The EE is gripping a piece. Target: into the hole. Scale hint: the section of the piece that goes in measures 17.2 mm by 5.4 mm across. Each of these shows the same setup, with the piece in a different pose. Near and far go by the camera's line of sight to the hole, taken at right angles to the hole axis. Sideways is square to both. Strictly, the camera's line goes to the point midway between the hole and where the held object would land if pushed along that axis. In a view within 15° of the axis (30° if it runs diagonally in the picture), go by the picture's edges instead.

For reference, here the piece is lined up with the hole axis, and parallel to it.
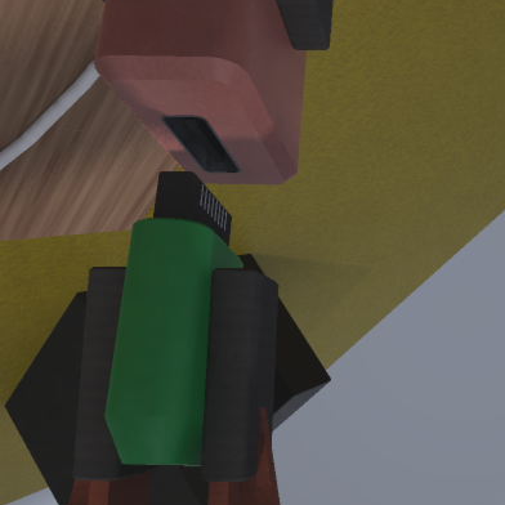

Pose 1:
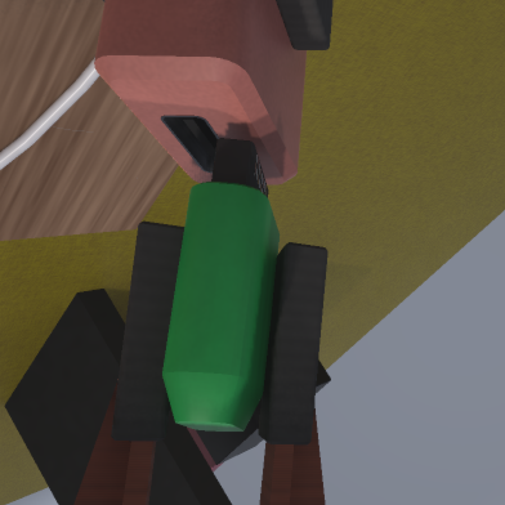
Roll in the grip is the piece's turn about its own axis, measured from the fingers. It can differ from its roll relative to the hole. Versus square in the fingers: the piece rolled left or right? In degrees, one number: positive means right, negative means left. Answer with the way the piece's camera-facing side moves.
-15
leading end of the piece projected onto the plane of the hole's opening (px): [246, 147]
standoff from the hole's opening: 3.3 mm
